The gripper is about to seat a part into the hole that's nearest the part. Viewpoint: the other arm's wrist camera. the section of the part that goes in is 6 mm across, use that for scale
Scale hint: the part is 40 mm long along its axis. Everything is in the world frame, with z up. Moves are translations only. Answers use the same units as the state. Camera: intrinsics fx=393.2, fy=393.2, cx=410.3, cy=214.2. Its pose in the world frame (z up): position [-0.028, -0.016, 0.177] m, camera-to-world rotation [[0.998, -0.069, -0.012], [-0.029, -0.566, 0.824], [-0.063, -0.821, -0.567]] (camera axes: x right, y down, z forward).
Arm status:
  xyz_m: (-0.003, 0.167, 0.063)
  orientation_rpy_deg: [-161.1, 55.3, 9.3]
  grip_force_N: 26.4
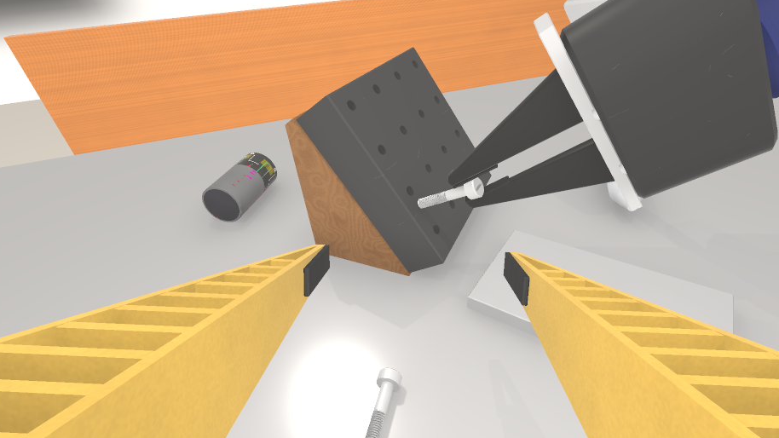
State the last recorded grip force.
26.4 N
